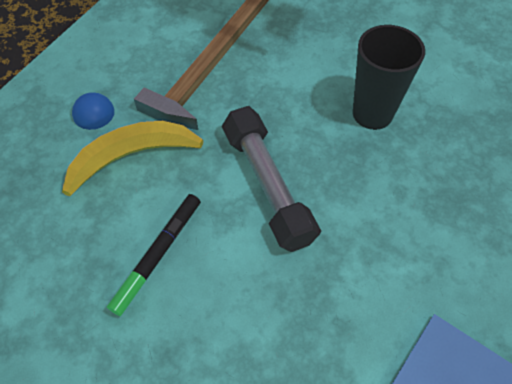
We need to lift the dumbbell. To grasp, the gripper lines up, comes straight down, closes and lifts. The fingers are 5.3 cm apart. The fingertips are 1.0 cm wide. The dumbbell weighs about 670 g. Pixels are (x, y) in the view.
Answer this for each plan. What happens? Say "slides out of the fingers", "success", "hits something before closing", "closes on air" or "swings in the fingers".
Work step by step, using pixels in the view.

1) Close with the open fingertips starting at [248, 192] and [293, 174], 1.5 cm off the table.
Way in: clear.
The fingers overlap it by 1.6 cm from their tips.
Width at the pads: 2.3 cm
Once gripped, the pads press on it head-on.
Weight: about 670 g
Center of mass: [268, 175], 0.8 cm horizontally from the middle of where it's gripped
The pads can hold that.
Answer: success
